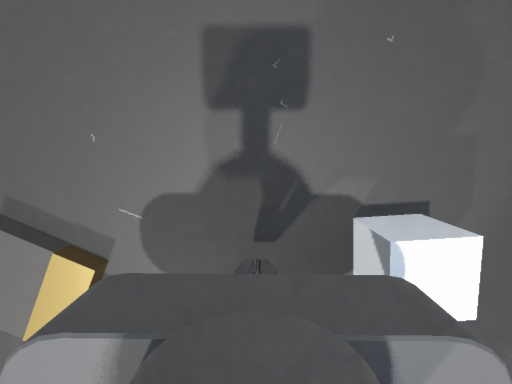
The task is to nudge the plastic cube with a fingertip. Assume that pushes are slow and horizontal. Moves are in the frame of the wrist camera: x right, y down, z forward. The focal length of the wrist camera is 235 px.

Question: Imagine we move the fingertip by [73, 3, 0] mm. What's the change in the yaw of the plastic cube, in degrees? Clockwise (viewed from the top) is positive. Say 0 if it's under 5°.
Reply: -32
